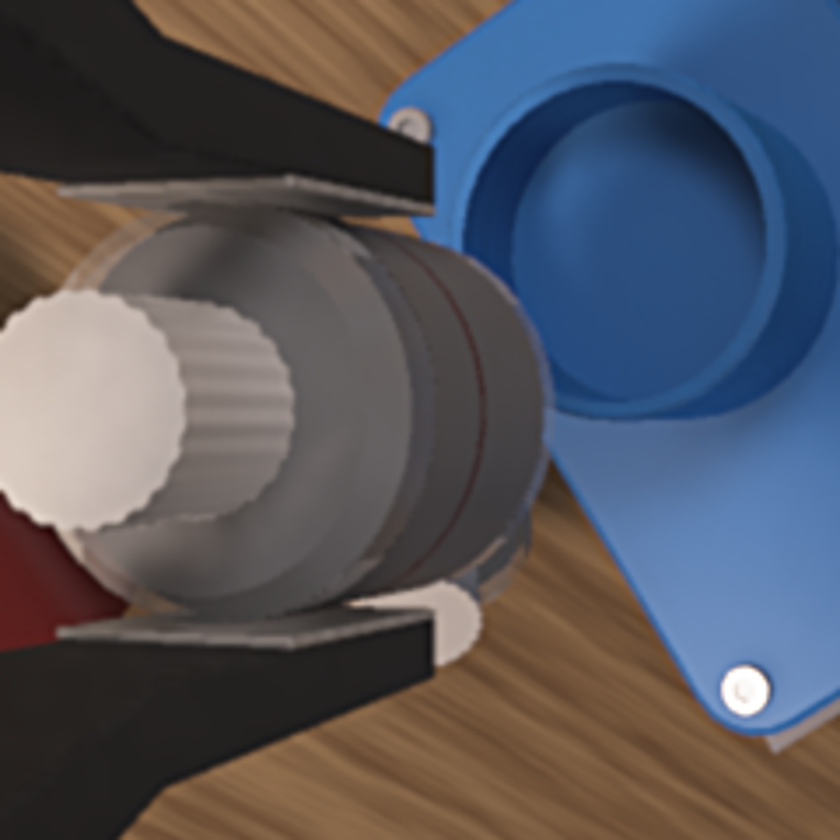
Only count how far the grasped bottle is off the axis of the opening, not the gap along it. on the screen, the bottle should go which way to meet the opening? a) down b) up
b
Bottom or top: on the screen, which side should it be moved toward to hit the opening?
top
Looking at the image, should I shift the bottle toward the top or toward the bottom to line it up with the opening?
Shift it toward the top of the image.
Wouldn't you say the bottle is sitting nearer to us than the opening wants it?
No
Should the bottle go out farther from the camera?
No
